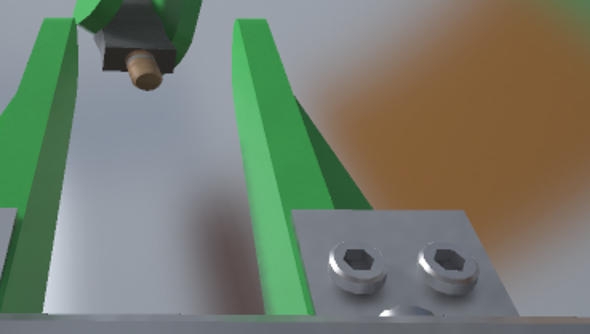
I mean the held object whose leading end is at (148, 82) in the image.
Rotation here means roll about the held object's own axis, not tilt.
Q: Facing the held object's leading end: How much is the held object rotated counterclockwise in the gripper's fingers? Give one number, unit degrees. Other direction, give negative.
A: 30
